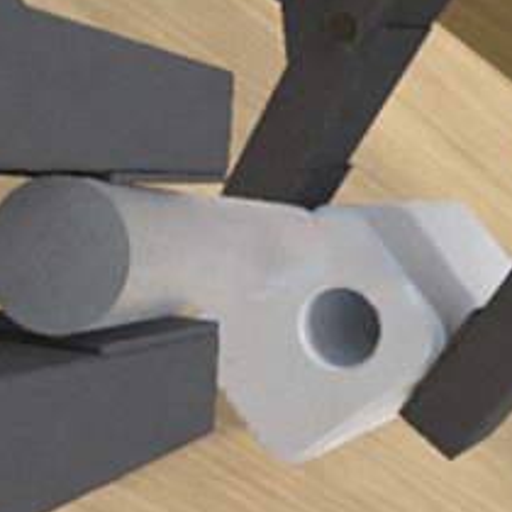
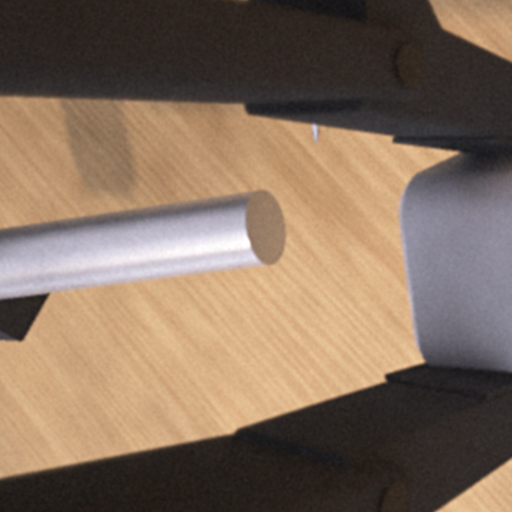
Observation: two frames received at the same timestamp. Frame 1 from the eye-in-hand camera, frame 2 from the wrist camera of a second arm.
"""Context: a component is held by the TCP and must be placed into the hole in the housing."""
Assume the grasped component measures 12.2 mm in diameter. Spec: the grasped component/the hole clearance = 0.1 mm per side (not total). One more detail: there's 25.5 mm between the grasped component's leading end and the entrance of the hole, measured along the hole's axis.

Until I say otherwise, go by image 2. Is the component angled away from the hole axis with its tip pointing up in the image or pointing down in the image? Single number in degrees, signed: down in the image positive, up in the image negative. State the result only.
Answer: -8

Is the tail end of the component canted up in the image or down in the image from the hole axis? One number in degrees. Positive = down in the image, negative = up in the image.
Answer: 8

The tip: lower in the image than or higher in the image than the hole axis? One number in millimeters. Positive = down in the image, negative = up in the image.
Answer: -6

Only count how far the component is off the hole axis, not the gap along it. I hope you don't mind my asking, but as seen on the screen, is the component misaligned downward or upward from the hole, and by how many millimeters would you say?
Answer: Upward, 6 mm

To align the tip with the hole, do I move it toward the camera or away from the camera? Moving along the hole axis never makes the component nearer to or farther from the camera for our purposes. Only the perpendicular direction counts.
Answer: away

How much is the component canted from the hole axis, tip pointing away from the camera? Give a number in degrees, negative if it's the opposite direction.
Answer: 8

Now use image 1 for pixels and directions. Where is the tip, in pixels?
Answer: (285, 249)

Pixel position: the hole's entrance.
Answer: (339, 327)

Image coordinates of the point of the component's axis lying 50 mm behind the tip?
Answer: (182, 251)

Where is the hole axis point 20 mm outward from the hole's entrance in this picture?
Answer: (289, 340)

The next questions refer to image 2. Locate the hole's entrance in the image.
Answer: (441, 267)

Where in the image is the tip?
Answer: (266, 227)

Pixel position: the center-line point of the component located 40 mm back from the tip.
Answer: (56, 256)

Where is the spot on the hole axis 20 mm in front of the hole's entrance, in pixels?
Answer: (336, 264)

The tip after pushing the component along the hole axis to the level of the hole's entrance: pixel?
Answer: (407, 228)

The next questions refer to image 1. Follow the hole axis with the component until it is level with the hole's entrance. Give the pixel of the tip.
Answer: (349, 242)

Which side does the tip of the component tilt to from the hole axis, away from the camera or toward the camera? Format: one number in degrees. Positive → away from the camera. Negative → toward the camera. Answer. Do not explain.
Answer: 11

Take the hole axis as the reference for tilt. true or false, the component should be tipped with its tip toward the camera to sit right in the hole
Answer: true

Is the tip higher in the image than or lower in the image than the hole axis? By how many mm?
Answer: higher, 13 mm
